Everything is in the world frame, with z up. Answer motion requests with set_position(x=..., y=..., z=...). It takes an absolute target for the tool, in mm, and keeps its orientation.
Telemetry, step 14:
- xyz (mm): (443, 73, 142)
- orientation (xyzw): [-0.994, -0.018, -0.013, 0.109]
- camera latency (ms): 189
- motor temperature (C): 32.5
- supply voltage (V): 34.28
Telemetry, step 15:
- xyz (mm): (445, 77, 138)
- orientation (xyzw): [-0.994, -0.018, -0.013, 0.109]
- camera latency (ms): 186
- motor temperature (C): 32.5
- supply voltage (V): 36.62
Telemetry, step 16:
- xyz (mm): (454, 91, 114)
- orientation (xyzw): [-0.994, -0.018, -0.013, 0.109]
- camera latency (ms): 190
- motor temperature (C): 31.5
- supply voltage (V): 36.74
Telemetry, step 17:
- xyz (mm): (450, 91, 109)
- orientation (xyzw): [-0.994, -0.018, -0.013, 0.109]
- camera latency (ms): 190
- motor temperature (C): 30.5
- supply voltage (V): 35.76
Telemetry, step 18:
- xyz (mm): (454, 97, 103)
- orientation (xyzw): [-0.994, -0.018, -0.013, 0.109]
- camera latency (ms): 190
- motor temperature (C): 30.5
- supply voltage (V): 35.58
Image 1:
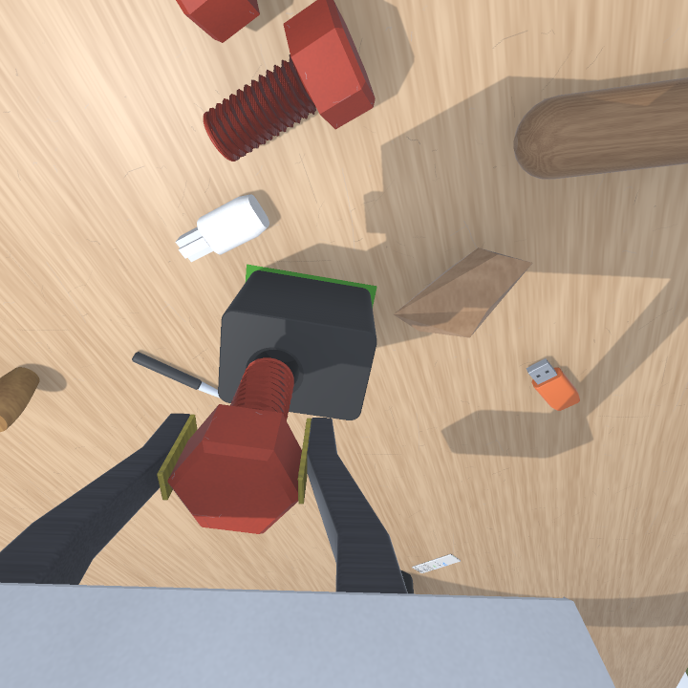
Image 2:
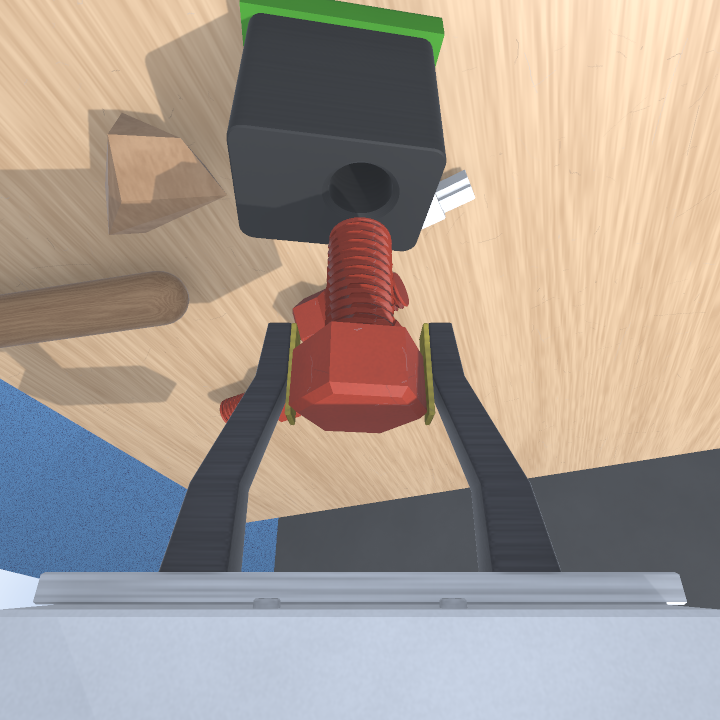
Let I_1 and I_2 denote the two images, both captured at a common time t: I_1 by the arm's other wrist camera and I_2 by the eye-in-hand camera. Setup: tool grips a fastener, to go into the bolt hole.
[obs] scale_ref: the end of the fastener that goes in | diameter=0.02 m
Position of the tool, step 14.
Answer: (443, 73, 142)
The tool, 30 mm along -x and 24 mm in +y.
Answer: set_position(x=424, y=121, z=103)
